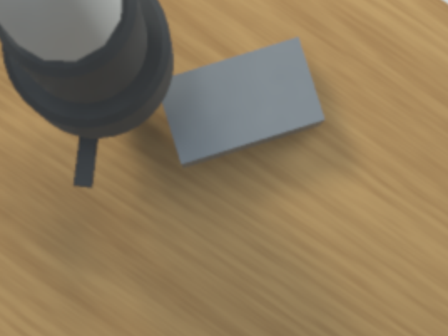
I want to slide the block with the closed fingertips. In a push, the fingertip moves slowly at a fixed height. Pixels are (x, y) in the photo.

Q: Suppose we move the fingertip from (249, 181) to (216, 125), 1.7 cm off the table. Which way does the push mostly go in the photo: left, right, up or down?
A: up

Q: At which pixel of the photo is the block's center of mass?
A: (239, 103)

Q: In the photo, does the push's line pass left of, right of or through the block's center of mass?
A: Left of it

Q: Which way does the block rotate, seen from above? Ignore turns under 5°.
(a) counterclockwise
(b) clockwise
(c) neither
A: b
